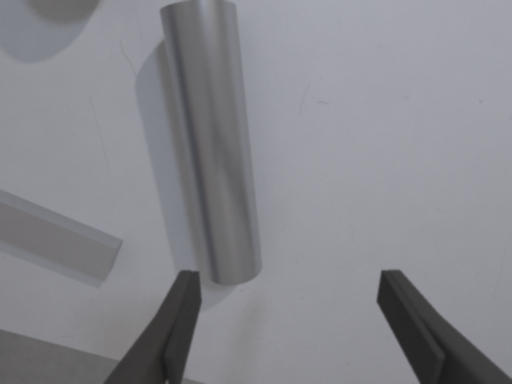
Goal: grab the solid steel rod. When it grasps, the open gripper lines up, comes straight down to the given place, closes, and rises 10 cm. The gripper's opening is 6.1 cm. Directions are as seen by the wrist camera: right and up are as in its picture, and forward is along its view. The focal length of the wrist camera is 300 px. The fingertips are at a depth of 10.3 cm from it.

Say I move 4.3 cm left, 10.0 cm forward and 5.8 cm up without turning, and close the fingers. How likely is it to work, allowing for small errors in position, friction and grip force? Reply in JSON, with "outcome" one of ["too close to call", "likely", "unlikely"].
{"outcome": "too close to call"}
